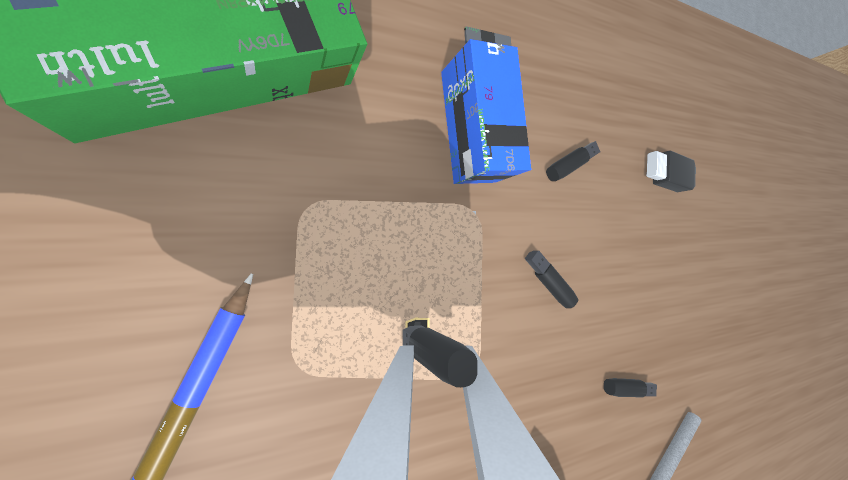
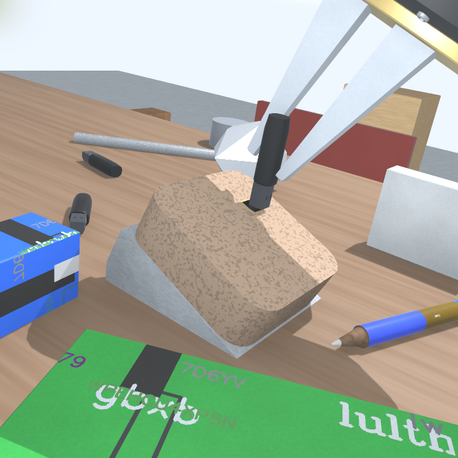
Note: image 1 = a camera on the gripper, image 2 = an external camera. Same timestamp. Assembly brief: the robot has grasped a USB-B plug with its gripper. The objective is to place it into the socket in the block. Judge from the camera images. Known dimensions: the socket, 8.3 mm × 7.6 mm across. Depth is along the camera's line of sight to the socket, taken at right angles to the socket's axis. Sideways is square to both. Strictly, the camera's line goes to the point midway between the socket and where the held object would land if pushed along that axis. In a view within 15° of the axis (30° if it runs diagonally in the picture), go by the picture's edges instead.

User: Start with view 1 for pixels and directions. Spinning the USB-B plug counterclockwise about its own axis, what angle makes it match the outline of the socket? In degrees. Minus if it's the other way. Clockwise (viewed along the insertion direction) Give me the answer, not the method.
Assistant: -1.7

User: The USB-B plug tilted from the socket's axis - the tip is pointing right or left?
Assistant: Left

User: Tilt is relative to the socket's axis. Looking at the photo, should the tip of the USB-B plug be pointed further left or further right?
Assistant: It should be pointed further right.

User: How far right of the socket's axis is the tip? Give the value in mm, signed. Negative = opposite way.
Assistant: -2.2

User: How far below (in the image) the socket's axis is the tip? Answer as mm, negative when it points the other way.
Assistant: 1.9

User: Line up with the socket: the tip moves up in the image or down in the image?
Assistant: Up

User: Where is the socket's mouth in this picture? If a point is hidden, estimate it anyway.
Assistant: (417, 330)

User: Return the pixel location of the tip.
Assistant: (411, 336)

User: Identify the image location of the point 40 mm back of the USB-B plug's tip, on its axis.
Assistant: (458, 365)

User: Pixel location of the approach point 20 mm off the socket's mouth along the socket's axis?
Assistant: (416, 343)

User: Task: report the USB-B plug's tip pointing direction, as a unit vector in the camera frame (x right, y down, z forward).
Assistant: [-0.35, 0.07, 0.93]

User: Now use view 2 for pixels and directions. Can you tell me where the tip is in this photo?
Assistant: (259, 205)

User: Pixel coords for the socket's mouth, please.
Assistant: (252, 205)

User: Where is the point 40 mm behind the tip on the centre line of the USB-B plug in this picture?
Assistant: (278, 122)

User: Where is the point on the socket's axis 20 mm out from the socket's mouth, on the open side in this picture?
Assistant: (273, 173)

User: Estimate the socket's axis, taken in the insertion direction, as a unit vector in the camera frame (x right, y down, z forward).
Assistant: [-0.44, 0.71, 0.55]

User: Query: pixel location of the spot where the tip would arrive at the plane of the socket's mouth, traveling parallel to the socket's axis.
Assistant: (258, 207)

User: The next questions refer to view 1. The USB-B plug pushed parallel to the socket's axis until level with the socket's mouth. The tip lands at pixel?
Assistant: (411, 335)

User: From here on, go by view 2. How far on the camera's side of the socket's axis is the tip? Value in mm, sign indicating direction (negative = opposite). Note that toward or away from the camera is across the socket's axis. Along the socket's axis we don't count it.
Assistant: -1.0

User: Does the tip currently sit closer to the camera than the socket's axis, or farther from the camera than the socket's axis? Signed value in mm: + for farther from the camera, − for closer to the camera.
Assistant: 1.0

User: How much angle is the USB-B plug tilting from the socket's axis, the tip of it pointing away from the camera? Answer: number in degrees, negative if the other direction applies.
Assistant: -6.6

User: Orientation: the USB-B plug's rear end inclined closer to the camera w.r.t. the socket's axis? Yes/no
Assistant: No
